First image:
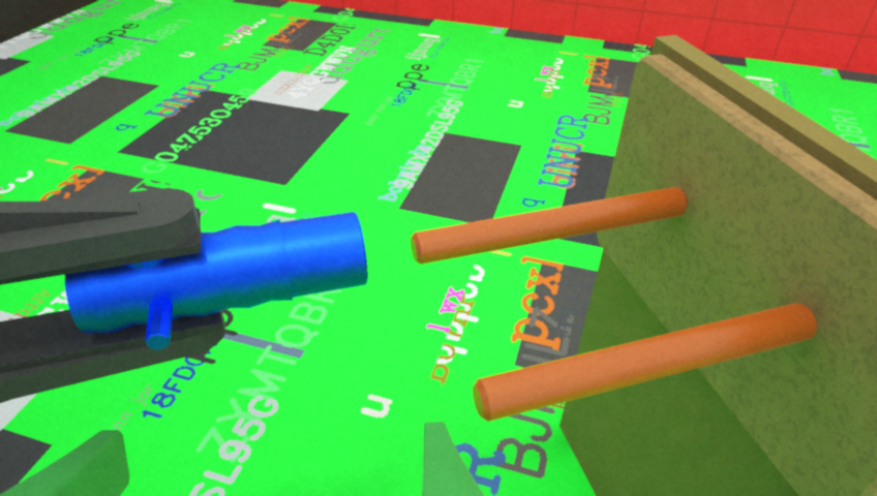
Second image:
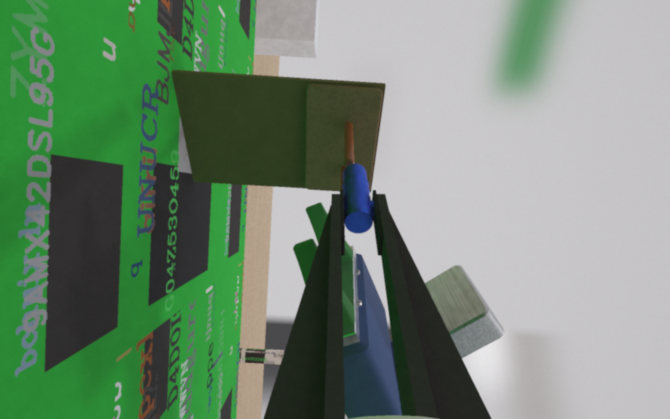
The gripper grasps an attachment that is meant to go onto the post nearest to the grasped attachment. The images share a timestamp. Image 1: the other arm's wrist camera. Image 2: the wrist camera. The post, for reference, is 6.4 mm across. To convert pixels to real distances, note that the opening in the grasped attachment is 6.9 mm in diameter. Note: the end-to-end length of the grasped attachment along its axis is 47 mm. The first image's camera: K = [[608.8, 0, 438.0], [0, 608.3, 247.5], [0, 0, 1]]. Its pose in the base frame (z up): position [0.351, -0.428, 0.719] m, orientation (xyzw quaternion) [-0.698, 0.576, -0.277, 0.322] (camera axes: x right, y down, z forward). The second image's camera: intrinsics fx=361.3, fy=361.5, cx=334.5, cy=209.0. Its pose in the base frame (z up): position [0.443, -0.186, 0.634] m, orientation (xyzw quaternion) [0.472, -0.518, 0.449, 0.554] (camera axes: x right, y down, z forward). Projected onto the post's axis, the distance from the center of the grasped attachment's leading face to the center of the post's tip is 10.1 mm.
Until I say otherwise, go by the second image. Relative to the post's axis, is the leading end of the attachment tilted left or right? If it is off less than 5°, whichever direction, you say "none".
none
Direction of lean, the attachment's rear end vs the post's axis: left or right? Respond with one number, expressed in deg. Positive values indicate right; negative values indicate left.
+1
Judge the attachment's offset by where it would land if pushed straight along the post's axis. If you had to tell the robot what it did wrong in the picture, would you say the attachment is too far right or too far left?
I'd say it's too far right.
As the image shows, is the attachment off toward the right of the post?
Yes
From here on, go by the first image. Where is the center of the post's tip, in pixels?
(413, 249)
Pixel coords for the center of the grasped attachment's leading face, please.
(360, 248)
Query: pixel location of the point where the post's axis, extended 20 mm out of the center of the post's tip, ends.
(308, 268)
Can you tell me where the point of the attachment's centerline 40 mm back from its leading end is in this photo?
(124, 285)
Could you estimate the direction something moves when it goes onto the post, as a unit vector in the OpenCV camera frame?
[0.96, -0.17, 0.23]
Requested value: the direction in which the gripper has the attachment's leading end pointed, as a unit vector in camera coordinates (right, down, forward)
[0.96, -0.16, 0.24]
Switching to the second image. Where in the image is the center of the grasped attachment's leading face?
(354, 173)
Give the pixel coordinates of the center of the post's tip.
(349, 164)
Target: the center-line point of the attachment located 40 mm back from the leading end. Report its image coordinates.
(358, 214)
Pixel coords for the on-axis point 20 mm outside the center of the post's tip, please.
(349, 181)
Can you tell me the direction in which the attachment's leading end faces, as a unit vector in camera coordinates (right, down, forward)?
[0.00, -0.59, 0.81]
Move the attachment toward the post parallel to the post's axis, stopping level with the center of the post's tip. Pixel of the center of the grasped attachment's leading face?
(354, 165)
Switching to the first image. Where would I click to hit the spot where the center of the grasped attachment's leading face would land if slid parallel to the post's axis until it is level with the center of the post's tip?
(414, 238)
